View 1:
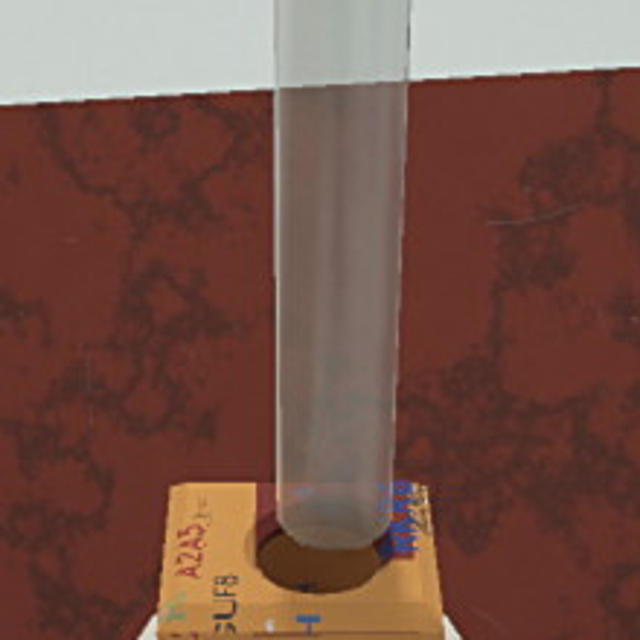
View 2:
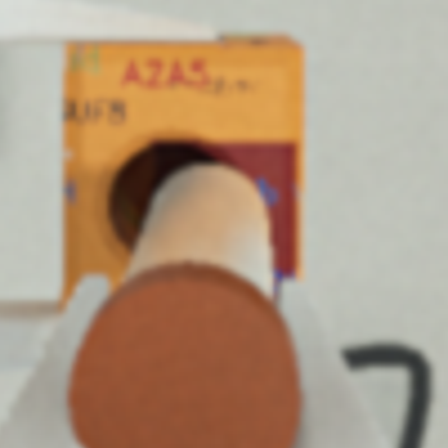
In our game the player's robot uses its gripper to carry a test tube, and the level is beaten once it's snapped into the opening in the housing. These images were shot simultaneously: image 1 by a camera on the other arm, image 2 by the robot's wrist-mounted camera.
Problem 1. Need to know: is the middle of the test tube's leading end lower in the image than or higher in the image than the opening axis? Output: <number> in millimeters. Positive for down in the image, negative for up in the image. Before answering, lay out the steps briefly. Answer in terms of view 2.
Tip at (208,223), opening at (171,205)
Gap along the axis ≈ 0.6 mm
Pushed straight in, it lands at (208,222)
Its miss has a component of 17.1 px down in the image
Scale that way ≈ 9.14 px/mm
Offset = 17.1 / 9.14 = 1.9 mm
So: +1.9

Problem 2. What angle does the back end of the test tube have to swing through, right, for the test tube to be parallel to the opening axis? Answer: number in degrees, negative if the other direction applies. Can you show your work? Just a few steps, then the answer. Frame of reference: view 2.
Tip at (208,223)
50 mm back along its center line: (200,282)
If it were straight, that would be at (214,282)
The difference has a component of 13.8 px left
At about 11.15 px/mm, that's 13.8 / 11.15 = 1.2 mm
Its back end leans asin(1.2 / 50) = 1° that way, so its tip points right
So: +1

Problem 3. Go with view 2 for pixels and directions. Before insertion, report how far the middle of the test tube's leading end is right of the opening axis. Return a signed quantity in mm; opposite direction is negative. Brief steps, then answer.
Tip at (208,223), opening at (171,205)
Gap along the axis ≈ 0.6 mm
Pushed straight in, it lands at (208,222)
Its miss has a component of 37.6 px right
Scale that way ≈ 9.11 px/mm
Offset = 37.6 / 9.11 = 4.1 mm
So: +4.1

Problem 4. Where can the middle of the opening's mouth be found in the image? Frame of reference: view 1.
(318,546)

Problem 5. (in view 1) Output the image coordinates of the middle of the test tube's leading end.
(334,519)

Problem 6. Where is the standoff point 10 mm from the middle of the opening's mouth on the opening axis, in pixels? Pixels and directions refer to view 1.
(319,472)

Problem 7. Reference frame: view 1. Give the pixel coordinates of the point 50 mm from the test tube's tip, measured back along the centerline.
(340,114)

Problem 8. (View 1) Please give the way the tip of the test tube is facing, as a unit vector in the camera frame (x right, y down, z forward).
[0.01, 0.85, 0.52]

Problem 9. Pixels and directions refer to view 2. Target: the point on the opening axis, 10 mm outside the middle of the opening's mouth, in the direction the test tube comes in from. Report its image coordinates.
(170,214)

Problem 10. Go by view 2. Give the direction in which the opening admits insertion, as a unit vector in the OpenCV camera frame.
[0.02, 0.03, 1.00]

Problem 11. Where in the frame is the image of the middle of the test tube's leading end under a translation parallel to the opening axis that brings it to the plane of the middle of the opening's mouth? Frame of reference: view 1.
(334,524)
